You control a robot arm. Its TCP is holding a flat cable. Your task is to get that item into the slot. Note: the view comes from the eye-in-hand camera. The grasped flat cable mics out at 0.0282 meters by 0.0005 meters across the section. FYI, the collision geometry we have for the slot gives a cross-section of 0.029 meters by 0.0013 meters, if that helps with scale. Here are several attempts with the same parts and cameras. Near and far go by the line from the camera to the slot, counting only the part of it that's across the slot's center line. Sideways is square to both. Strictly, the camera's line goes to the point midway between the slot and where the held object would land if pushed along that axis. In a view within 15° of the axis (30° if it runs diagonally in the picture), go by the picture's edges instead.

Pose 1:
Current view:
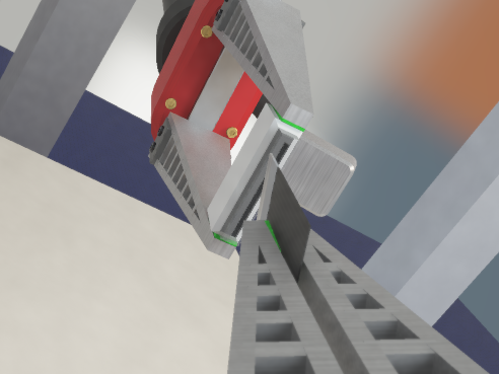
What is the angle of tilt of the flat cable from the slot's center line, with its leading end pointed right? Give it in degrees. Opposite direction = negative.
-1

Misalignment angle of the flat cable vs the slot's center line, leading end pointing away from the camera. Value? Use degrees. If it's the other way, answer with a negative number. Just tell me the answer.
1

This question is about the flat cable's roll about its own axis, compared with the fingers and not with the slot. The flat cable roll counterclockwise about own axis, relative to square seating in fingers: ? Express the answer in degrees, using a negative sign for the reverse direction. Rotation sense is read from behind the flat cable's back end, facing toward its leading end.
-9

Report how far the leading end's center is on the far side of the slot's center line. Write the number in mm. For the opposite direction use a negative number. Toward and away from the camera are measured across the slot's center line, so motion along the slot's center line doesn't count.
-4.7
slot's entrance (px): [259, 192]
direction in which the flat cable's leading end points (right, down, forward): [-0.01, -0.38, 0.93]

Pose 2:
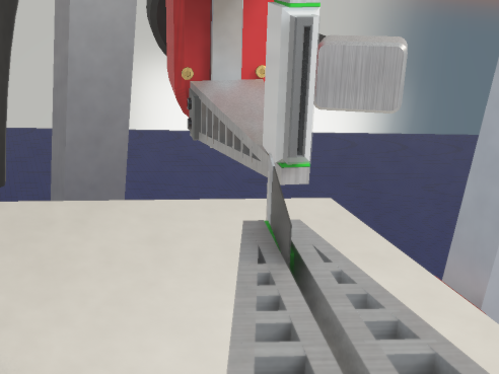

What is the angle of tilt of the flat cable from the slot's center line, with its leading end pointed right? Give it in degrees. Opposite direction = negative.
7

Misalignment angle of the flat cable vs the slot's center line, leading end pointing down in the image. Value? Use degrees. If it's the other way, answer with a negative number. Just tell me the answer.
-1

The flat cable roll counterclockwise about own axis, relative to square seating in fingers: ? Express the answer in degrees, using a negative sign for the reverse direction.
0

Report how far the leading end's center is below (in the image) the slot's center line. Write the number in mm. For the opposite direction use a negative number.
26.4
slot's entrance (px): [303, 93]
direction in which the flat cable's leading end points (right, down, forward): [0.06, -0.38, 0.92]

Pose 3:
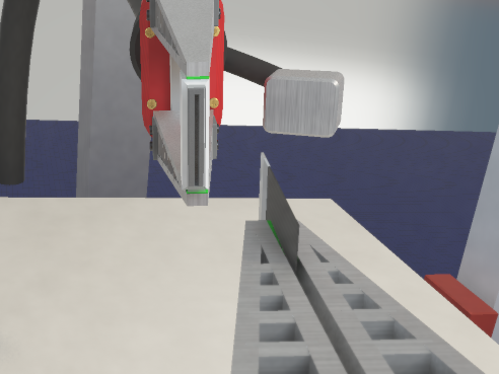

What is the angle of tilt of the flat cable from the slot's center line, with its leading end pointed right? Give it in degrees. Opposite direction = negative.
0

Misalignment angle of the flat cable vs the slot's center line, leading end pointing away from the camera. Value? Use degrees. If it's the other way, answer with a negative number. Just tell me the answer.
0

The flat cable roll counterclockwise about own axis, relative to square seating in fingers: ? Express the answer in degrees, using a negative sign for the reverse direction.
0

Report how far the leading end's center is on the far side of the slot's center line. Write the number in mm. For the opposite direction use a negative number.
3.7
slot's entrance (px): [196, 141]
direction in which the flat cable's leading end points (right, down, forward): [-0.01, -0.38, 0.93]

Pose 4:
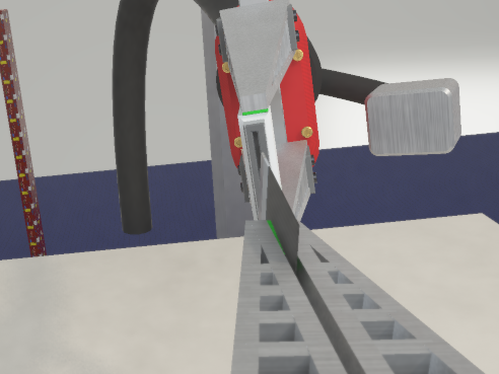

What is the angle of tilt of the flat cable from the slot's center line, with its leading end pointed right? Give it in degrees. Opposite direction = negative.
-9

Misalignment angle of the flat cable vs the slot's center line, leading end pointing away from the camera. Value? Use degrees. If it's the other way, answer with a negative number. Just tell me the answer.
-2

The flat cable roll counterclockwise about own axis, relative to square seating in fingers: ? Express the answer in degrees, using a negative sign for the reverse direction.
0

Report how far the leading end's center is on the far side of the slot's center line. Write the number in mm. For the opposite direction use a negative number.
-2.0
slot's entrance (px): [262, 184]
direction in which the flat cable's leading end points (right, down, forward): [-0.01, -0.38, 0.93]

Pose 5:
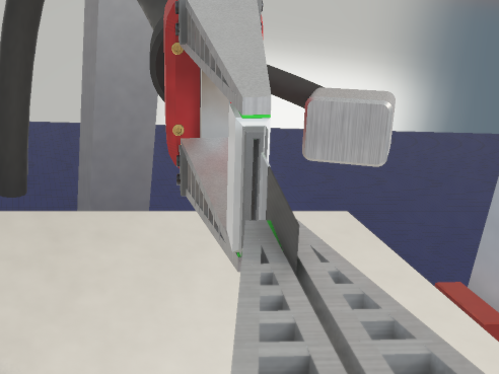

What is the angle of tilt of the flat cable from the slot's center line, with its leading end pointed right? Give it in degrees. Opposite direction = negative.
0

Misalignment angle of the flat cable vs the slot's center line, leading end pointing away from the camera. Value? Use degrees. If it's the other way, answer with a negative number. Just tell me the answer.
0

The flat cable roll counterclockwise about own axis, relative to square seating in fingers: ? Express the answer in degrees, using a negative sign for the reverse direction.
0

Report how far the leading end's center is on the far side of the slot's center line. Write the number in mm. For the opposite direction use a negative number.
0.0
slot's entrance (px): [254, 196]
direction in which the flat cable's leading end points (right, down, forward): [-0.01, -0.38, 0.93]

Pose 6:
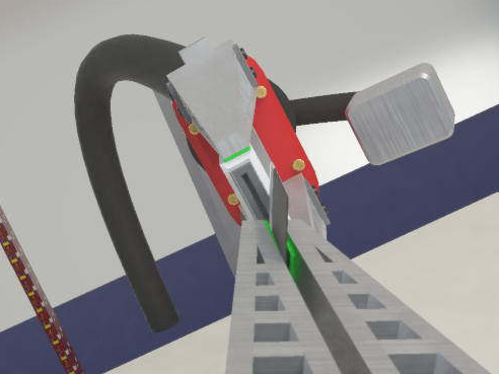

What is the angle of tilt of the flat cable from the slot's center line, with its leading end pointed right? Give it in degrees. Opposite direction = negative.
1

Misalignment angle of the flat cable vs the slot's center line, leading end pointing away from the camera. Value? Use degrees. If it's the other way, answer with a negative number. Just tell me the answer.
2

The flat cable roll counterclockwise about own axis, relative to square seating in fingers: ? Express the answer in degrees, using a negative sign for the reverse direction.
0

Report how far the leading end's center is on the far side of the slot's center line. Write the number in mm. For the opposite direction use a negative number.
-2.0
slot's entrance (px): [273, 228]
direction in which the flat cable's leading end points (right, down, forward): [0.09, -0.22, 0.97]

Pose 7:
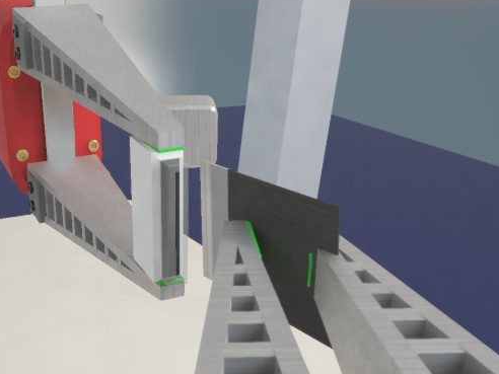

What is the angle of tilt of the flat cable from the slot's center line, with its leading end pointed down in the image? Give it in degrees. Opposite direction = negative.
10

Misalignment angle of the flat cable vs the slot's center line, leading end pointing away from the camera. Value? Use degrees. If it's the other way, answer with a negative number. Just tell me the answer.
-4

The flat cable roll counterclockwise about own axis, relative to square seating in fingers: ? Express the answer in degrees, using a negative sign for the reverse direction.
2

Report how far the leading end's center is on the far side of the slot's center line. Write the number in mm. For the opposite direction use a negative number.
-5.1
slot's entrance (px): [178, 227]
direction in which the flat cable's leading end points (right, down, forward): [-0.53, -0.26, 0.81]

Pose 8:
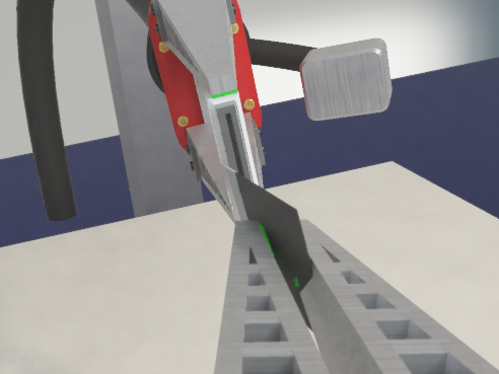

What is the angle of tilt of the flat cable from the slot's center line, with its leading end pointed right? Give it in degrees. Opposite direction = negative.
-14

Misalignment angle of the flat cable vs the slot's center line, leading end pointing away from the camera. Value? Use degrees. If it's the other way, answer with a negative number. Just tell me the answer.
2

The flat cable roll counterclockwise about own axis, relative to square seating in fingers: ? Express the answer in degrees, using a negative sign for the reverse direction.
17

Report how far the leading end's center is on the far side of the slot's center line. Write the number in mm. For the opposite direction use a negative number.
2.5
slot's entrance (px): [239, 165]
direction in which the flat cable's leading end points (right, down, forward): [-0.22, -0.26, 0.94]
